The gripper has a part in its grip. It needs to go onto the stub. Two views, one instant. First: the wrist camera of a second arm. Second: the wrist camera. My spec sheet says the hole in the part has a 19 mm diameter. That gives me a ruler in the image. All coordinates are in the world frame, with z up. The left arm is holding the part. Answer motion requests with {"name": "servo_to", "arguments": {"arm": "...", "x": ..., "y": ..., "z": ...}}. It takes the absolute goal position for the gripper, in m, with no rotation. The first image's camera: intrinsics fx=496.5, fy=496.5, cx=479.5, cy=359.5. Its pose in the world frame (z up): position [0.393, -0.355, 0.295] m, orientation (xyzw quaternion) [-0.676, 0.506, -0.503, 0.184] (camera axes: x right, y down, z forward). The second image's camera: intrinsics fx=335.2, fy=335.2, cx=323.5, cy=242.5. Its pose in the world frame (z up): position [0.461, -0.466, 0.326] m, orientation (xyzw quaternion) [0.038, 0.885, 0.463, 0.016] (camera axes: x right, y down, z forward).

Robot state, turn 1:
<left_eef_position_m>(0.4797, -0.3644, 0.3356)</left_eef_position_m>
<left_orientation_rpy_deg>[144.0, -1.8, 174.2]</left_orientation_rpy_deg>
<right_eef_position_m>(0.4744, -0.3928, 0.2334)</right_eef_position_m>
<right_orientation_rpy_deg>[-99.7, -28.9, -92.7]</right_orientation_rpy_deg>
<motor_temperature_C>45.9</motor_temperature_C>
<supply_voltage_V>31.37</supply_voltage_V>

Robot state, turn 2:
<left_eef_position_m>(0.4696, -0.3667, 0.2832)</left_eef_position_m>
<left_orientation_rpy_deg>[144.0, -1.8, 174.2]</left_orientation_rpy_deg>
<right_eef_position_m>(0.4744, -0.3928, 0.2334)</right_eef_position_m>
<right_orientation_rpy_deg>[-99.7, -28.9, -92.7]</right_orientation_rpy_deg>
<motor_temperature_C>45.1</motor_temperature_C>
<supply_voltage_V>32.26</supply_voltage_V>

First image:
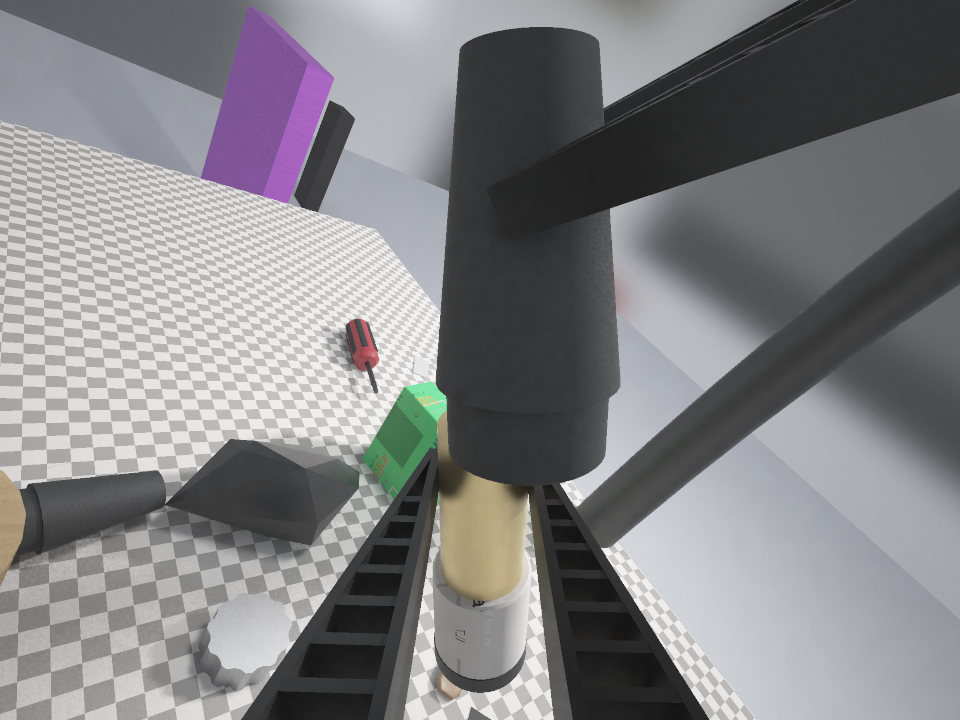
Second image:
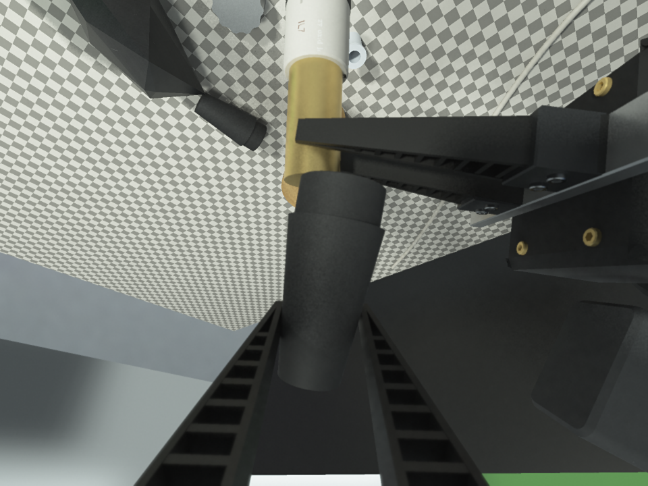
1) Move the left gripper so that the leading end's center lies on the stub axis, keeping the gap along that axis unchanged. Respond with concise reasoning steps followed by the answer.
Now at (0.4696, -0.3667, 0.2832)
Move by (0.0107, 0.0055, -0.0040)
x: 0.4696 + 0.0107 = 0.4803
y: -0.3667 + 0.0055 = -0.3612
z: 0.2832 - 0.0040 = 0.2792
Final answer: {"name": "servo_to", "arguments": {"arm": "left", "x": 0.4803, "y": -0.3612, "z": 0.2792}}
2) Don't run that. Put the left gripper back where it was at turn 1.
{"name": "servo_to", "arguments": {"arm": "left", "x": 0.4797, "y": -0.3644, "z": 0.3356}}
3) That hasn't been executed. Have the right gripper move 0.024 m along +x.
{"name": "servo_to", "arguments": {"arm": "right", "x": 0.4984, "y": -0.3928, "z": 0.2334}}
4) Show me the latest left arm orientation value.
[144.0, -1.8, 174.2]
